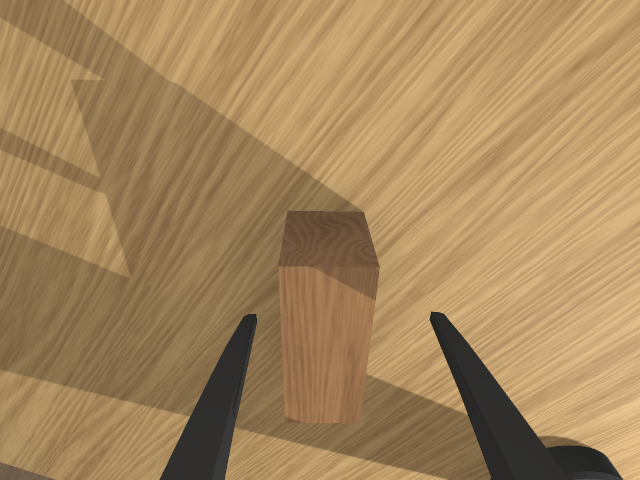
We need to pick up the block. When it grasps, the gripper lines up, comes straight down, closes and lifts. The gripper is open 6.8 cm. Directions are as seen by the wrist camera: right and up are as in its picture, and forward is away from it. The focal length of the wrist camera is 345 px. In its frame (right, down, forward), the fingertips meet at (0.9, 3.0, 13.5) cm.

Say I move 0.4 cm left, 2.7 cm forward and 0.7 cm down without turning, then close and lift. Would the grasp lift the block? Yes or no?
Yes

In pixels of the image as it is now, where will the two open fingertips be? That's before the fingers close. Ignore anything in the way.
(257, 319) and (402, 317)

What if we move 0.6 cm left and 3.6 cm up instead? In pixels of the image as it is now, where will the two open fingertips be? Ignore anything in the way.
(242, 225) and (415, 223)

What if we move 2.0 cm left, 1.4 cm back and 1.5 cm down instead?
(191, 369) and (385, 367)

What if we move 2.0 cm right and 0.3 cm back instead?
(308, 319) and (486, 317)

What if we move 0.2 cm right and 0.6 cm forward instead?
(265, 314) and (431, 312)

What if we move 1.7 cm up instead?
(256, 275) and (430, 273)
